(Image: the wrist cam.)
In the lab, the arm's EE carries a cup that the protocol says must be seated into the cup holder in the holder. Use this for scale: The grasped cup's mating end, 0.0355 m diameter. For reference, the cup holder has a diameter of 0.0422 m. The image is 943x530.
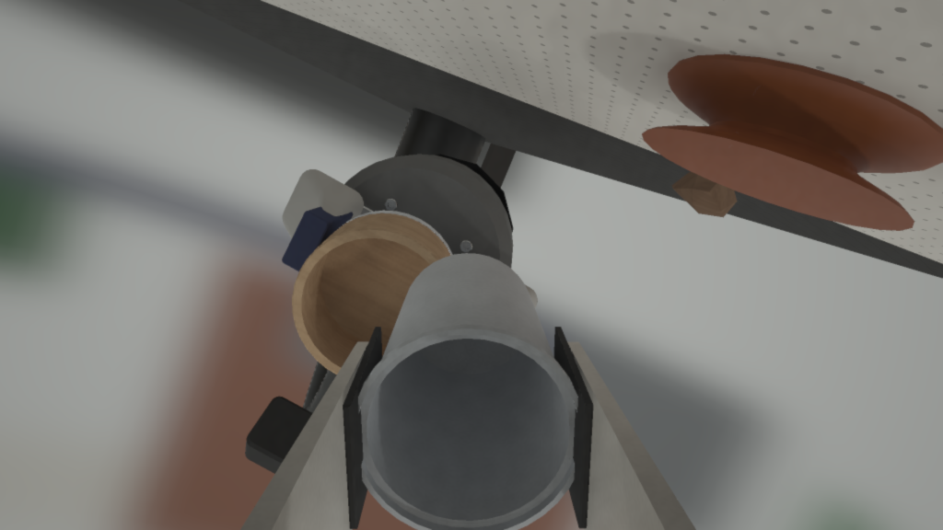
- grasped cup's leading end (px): [468, 316]
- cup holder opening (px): [374, 309]
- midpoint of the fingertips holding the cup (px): [468, 375]
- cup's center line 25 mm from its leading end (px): [468, 352]
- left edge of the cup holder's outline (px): [302, 293]
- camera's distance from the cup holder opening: 18.2 cm
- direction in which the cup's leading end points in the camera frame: [-0.01, -0.25, 0.97]
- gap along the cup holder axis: 11 mm
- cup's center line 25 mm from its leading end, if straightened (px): [468, 351]
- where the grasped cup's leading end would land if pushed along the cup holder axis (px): [468, 303]
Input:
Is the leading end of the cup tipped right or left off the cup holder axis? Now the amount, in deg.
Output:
0°
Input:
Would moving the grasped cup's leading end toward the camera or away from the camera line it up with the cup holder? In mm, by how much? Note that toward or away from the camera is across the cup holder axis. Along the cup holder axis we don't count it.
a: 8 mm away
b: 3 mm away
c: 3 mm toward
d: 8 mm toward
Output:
a
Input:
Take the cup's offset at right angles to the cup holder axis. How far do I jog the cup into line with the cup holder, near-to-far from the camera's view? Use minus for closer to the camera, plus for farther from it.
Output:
+8 mm
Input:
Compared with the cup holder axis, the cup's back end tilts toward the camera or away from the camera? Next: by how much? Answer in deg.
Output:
1° away
